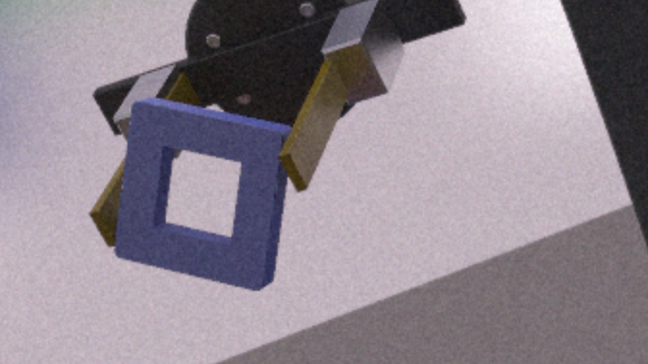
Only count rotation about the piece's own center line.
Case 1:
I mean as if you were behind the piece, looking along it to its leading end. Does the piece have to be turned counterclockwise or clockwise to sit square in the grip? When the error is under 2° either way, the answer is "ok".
Clockwise

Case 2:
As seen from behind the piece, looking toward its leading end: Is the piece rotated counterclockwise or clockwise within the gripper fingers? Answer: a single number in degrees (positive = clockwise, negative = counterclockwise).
-27

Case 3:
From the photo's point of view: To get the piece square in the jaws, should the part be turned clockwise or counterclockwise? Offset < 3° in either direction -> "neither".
Counterclockwise
